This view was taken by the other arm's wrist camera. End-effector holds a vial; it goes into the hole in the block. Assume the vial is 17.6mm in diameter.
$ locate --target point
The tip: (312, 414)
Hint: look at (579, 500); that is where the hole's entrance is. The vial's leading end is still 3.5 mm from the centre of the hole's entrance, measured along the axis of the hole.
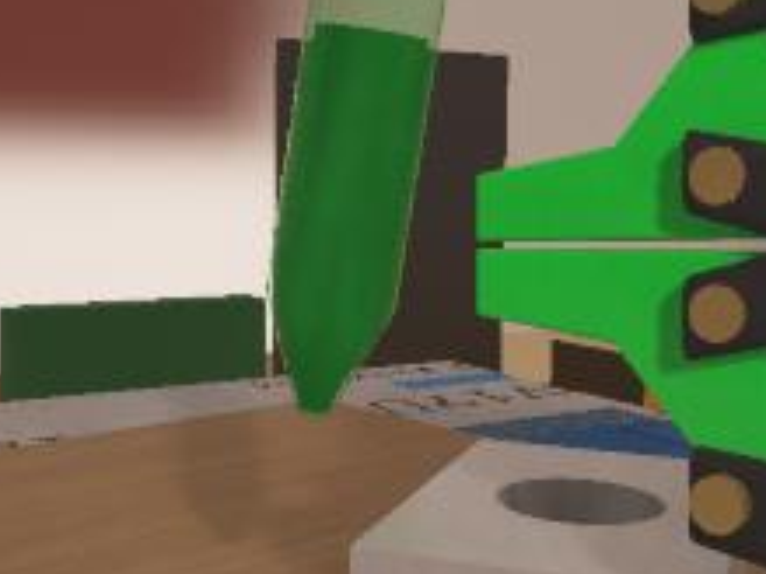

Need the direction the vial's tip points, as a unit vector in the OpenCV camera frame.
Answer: [-0.15, 0.98, 0.11]
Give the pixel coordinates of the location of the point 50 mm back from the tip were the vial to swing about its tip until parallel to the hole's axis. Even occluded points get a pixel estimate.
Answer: (317, 41)
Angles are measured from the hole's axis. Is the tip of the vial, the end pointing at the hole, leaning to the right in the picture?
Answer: No
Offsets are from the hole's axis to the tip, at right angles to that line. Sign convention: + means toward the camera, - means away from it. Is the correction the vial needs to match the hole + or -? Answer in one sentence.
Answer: The correction is +.
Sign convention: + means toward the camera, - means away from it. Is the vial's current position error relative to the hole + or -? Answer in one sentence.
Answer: The error is -.
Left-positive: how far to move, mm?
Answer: -32.9 mm
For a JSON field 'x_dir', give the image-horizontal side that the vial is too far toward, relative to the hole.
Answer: left
